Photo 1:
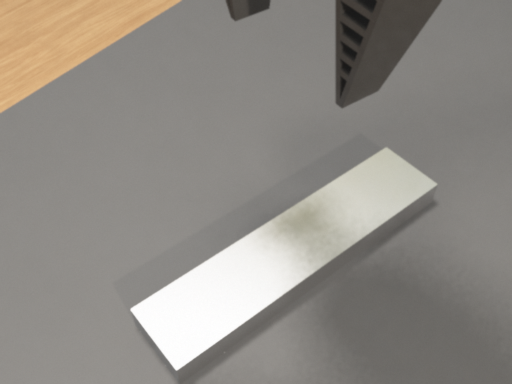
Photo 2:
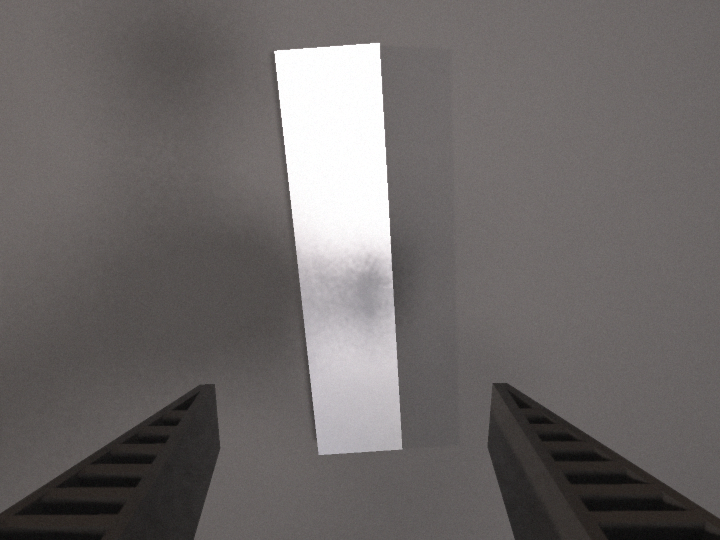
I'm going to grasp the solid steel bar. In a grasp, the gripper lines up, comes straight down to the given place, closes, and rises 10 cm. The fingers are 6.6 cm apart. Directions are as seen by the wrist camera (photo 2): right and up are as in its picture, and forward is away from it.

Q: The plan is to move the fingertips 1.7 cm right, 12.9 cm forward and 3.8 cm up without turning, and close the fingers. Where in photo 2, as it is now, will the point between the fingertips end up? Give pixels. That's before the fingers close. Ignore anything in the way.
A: (392, 264)

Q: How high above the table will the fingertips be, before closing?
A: 0.7 cm

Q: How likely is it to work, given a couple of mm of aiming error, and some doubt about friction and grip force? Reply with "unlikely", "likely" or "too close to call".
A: unlikely
